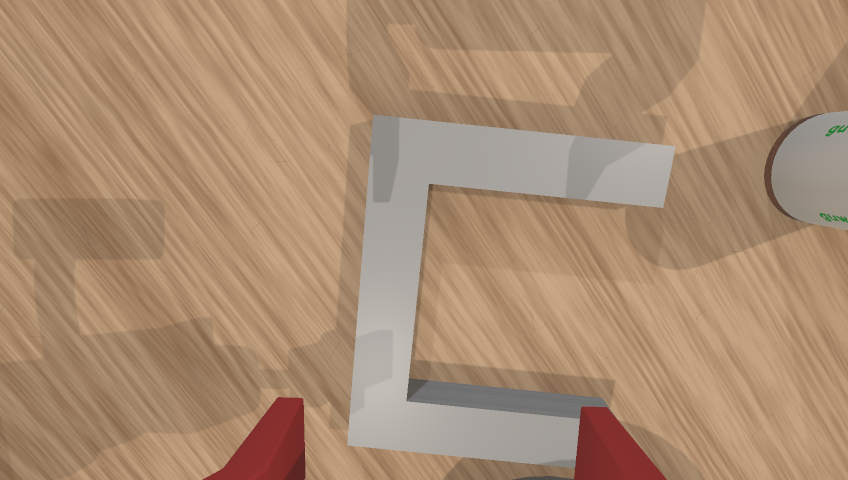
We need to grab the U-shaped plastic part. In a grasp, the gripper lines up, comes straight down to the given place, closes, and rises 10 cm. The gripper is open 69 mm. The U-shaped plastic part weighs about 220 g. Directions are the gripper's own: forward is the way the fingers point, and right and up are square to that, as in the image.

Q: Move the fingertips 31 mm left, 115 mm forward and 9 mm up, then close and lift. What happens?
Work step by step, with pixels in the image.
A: Open fingertips: (304, 278) and (443, 281)
Their height above the table: 12 mm
Way in: clear.
The fingers overlap it by 12 mm from their tips.
Width at the pads: 27 mm
Once gripped, the pads press on it head-on.
Weight: about 220 g
Center of mass: (466, 295), 39 mm horizontally from the middle of where it's gripped
The pads can hold that.
Answer: It's held firmly, and lifts cleanly.

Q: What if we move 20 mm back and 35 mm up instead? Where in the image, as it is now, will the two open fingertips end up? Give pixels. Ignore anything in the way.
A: (272, 339) and (625, 350)

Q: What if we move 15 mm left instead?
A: (247, 437) and (519, 445)

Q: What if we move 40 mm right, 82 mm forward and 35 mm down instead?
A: (447, 399) and (603, 404)
